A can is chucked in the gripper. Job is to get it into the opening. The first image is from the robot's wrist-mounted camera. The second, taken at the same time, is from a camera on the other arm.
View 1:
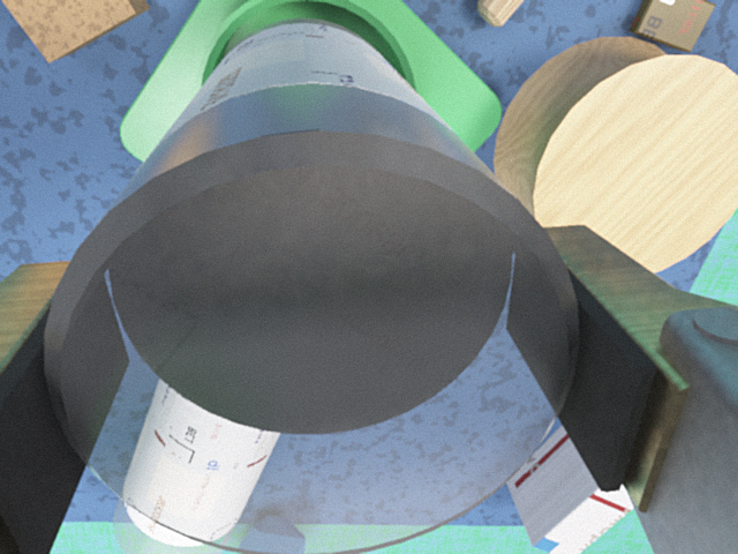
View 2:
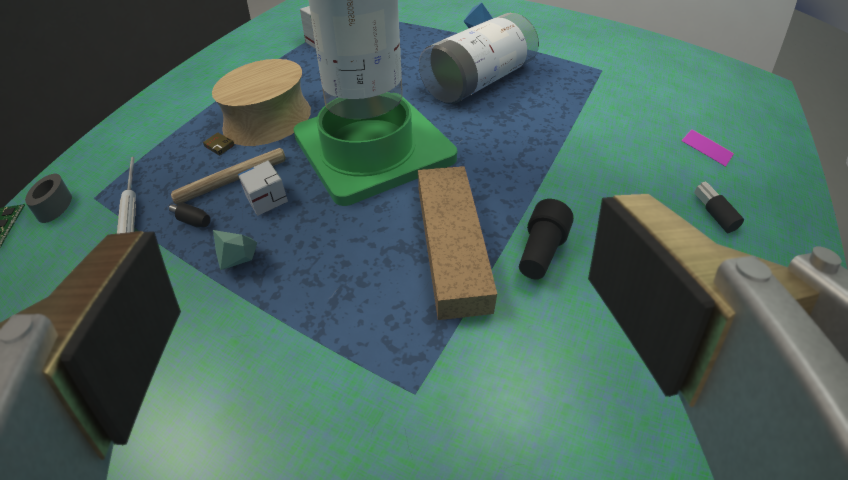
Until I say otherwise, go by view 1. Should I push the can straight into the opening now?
Yes. It's lined up and straight, so push it straight in.

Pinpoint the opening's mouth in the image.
(311, 113)

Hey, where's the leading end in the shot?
(307, 123)

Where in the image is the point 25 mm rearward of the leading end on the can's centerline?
(309, 151)

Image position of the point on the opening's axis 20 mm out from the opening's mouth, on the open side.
(313, 131)

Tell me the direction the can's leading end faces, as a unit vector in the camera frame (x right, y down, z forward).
[-0.12, -0.49, 0.86]

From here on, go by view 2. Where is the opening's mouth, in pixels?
(363, 114)

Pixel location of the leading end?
(363, 99)

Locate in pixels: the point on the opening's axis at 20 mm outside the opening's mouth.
(360, 88)

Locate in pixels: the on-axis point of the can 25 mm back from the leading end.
(360, 65)

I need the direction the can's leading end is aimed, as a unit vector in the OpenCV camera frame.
[0.02, 0.67, 0.74]

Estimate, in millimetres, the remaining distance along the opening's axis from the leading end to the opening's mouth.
12 mm

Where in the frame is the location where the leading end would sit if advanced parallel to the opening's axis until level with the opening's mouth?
(365, 114)

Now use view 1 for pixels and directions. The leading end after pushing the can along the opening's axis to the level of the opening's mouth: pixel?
(306, 113)

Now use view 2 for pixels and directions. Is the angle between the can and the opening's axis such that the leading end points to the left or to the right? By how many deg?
0°
